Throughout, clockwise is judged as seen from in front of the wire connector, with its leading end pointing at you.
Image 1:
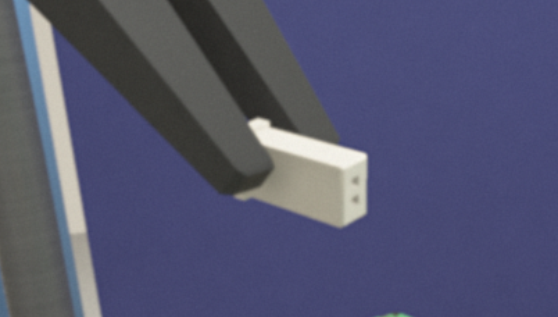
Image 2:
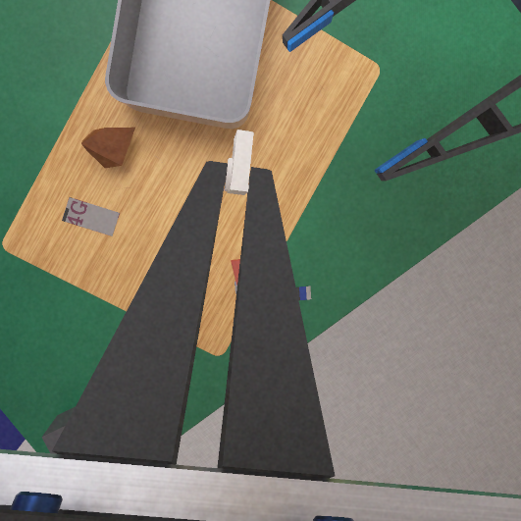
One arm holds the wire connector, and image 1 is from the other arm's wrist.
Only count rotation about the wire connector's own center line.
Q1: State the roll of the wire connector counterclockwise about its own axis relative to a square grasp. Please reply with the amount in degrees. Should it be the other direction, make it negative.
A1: 5

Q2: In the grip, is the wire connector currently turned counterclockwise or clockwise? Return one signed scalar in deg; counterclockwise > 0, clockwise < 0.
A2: 5
